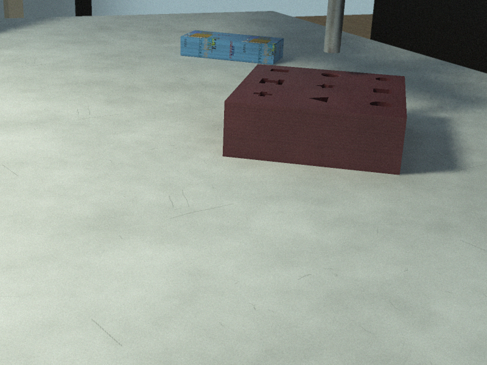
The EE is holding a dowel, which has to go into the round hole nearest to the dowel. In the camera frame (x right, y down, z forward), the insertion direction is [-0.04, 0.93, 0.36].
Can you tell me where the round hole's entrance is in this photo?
[330, 74]

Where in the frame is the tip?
[331, 51]

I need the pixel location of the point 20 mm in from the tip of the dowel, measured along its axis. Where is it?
[334, 26]

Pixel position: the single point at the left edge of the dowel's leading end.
[323, 51]

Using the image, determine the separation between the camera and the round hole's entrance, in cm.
60.9 cm

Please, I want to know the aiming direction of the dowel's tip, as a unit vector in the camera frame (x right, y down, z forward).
[-0.05, 0.93, 0.35]

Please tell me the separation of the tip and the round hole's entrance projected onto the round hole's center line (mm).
19.2

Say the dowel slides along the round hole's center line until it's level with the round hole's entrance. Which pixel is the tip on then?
[329, 74]

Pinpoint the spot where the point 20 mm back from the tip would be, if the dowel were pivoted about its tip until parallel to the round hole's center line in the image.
[333, 26]

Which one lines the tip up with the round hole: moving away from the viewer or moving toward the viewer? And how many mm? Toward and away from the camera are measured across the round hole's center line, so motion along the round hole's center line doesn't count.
Hard to tell from this view: somewhere between 11.0 mm toward and 6.0 mm away. I'd look again from closer, or from another side.

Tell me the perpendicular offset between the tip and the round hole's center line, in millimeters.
1.1
